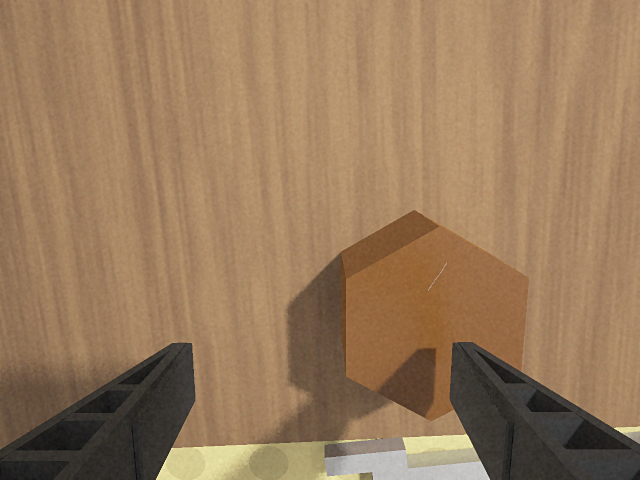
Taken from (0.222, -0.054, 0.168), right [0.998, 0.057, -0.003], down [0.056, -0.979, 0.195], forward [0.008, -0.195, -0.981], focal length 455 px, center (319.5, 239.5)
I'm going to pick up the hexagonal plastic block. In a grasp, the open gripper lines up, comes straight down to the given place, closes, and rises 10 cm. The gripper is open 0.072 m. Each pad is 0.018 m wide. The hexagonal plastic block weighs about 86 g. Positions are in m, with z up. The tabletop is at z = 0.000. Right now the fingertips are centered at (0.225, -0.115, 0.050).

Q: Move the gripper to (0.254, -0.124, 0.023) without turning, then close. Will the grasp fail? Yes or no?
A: No

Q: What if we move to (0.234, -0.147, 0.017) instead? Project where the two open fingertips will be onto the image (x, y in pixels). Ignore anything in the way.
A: (243, 410) and (440, 409)
